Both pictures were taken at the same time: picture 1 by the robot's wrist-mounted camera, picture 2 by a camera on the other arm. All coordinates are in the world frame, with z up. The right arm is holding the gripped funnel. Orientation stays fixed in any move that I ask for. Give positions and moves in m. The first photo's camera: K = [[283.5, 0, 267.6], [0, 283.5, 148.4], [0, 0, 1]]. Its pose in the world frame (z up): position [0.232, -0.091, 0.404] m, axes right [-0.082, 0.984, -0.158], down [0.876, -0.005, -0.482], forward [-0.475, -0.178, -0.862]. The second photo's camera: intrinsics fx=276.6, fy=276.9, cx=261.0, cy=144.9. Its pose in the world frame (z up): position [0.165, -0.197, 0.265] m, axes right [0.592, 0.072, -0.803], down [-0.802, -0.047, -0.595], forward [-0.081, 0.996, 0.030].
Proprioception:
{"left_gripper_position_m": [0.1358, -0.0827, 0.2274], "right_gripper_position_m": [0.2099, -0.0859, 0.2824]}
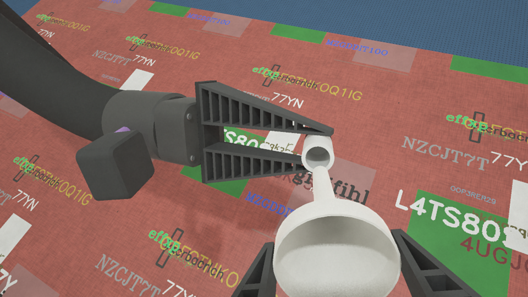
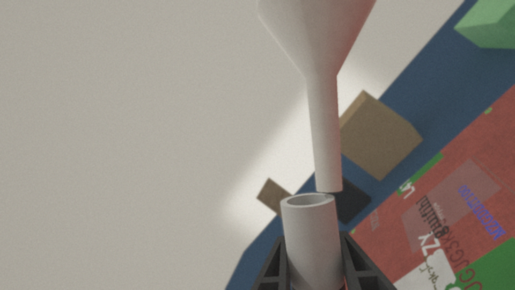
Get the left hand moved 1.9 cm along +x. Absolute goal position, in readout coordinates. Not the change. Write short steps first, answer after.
Now at [0.1358, -0.0827, 0.2274]
Move by [0.0190, 0.0000, 0.0000]
x: 0.1358 + 0.0190 = 0.1548
y: -0.0827 + 0.0000 = -0.0827
z: 0.2274 + 0.0000 = 0.2274
Final answer: [0.1548, -0.0827, 0.2274]
